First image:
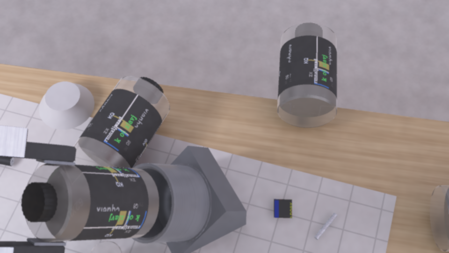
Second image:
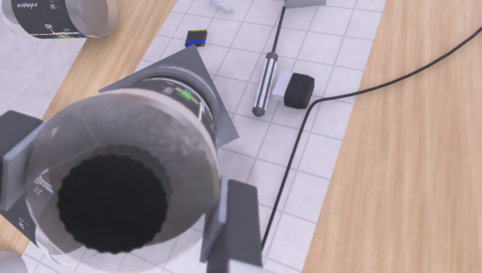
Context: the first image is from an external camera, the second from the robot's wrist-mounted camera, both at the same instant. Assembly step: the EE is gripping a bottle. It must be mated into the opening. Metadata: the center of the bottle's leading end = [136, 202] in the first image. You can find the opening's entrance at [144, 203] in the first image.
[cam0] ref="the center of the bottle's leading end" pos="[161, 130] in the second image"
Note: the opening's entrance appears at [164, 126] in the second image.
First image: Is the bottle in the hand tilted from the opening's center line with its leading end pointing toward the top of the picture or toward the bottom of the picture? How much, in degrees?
0°
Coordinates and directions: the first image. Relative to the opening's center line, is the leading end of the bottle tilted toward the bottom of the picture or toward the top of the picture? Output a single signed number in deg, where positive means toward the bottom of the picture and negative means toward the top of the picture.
0
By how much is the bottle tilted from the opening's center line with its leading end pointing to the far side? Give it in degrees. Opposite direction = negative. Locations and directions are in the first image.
0
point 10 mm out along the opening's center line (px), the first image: [137, 203]
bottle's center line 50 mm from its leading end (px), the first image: [93, 202]
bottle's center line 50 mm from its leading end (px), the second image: [148, 151]
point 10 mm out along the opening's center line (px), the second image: [162, 129]
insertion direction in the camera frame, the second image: [-0.10, -0.21, 0.97]
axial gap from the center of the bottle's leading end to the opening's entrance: 11.0 mm
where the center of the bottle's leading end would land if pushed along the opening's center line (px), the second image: [163, 127]
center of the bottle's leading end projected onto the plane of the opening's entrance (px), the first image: [144, 202]
